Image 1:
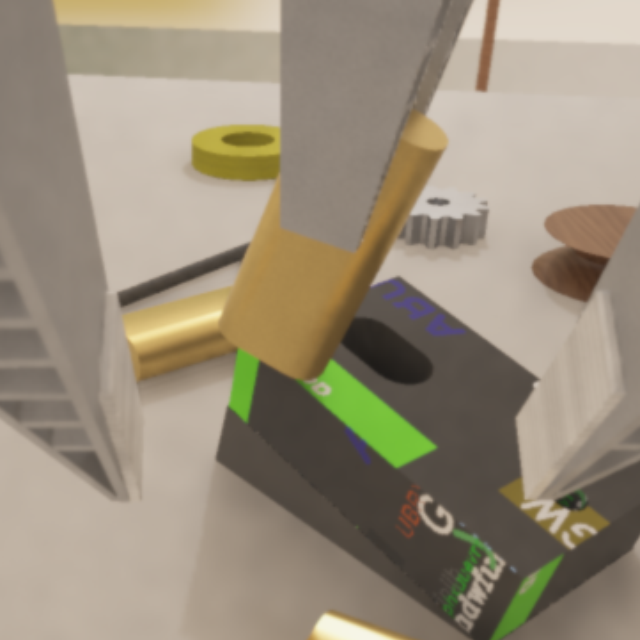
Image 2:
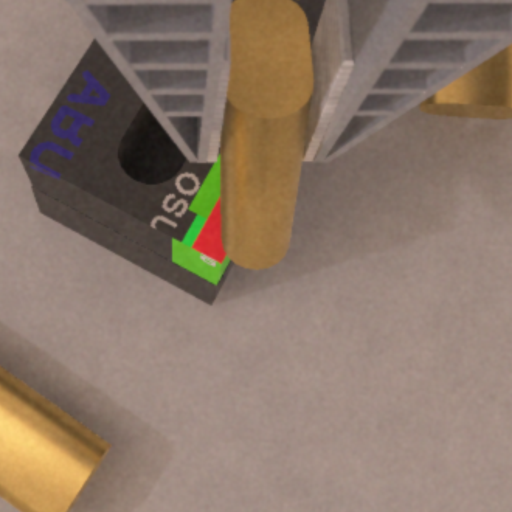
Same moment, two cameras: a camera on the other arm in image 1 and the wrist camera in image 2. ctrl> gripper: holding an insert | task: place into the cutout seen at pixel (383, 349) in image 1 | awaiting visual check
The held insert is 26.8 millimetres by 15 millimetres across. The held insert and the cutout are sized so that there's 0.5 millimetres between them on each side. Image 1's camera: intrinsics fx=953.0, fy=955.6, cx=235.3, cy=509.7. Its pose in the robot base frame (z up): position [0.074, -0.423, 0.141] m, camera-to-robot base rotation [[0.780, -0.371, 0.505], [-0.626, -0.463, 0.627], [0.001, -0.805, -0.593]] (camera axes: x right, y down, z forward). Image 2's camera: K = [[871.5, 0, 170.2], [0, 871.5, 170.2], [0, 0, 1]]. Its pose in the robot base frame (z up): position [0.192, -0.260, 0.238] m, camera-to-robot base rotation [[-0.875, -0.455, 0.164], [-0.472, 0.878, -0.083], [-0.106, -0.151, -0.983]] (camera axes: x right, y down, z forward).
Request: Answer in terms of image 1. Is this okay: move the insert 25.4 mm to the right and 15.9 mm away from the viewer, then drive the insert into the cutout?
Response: No. Tilt the insert's tail end 12° to the left, pivoting on its tip. Roll it 29° clockwise, as seen from its tail end. Then make that move, and guide it straight in.
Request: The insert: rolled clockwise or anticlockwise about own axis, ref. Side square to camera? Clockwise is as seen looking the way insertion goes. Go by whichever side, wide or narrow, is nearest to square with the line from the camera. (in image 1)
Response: clockwise
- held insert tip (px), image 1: (272, 343)
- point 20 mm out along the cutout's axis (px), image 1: (405, 277)
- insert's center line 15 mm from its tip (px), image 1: (297, 291)
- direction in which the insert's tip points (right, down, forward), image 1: [-0.33, 0.63, 0.70]
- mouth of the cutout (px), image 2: (164, 132)
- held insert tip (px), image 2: (254, 214)
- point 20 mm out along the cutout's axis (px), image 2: (163, 96)
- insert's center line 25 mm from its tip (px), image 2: (258, 155)
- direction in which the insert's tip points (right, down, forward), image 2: [0.05, 0.52, 0.85]
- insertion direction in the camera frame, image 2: [0.00, 0.34, 0.94]
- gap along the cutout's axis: 5.2 mm
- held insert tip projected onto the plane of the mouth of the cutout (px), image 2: (252, 221)
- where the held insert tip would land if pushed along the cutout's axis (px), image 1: (268, 362)
